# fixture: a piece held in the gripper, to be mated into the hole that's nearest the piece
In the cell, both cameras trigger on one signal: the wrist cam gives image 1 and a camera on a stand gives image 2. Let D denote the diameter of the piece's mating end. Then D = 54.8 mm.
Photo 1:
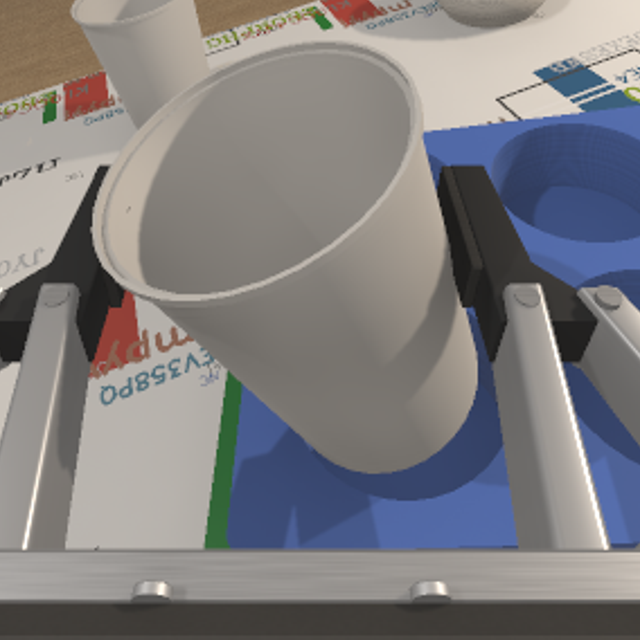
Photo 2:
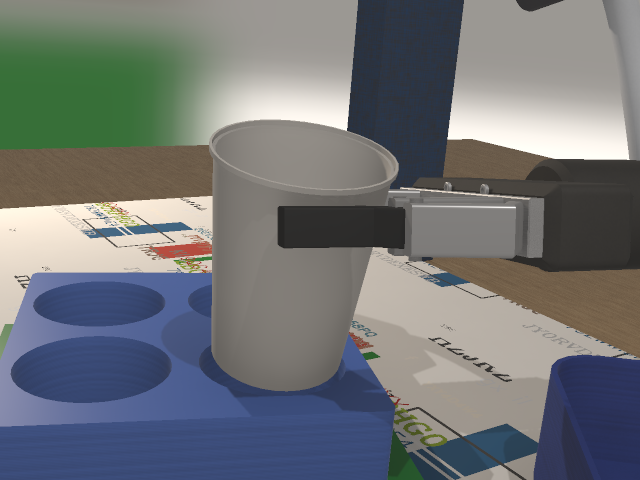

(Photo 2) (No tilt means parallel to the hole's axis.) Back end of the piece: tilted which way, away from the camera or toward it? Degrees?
Toward the camera, 11°
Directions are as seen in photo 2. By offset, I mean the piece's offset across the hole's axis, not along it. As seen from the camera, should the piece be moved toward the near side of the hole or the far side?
far
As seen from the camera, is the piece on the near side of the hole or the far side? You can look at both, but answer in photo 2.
near
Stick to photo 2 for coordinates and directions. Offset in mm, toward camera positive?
4.6 mm
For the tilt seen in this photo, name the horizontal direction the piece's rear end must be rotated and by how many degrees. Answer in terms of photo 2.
Left, 4°
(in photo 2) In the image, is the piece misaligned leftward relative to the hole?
No
